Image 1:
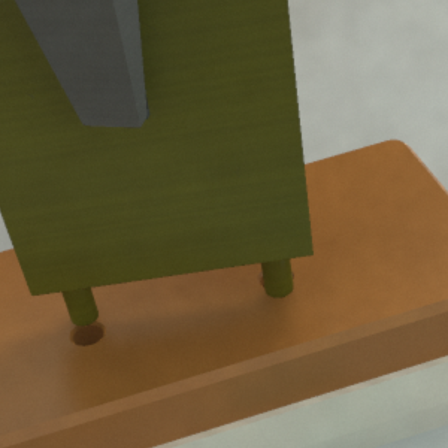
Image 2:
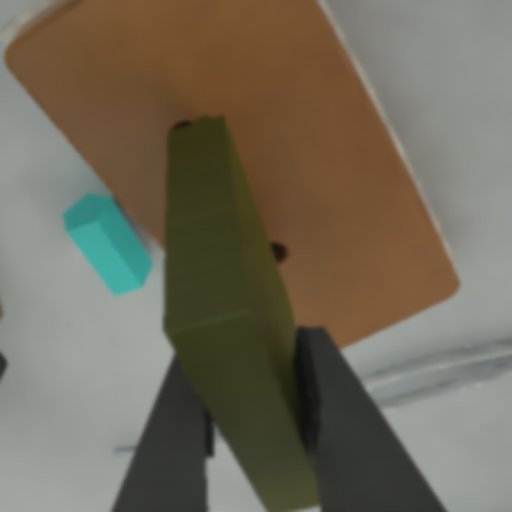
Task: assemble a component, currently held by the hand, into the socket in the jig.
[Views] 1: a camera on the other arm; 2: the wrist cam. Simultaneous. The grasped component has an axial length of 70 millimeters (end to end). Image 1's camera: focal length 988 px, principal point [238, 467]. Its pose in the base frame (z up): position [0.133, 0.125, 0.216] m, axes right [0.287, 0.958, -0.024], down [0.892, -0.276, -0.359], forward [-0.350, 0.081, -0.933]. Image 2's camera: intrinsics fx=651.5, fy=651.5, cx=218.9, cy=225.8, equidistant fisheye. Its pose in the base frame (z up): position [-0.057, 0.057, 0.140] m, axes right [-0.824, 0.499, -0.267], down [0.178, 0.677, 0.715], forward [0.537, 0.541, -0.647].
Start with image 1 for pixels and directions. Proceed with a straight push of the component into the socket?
Not yet. Roll the component 14 degrees anticlockwise, as seen from its rear end. Then guide it straight in.

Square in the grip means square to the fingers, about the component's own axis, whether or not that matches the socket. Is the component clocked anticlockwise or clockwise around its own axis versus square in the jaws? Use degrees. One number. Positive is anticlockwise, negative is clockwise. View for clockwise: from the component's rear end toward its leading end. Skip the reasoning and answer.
18

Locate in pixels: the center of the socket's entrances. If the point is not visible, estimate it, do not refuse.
[182, 305]

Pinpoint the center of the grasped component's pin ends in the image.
[181, 304]

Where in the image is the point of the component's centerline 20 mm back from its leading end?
[163, 226]

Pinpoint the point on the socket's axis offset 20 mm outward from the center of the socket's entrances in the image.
[164, 226]

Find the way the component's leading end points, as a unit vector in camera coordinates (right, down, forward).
[0.14, 0.66, 0.74]

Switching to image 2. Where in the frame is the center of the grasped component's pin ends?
[232, 198]

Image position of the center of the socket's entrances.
[232, 198]

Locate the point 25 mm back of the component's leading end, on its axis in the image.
[240, 263]

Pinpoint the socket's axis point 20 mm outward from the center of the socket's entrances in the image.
[239, 249]

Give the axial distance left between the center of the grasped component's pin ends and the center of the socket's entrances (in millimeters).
0

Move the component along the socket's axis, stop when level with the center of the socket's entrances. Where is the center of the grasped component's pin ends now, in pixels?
[232, 198]

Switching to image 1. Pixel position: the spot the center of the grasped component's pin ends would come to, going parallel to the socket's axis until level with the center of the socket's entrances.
[182, 305]
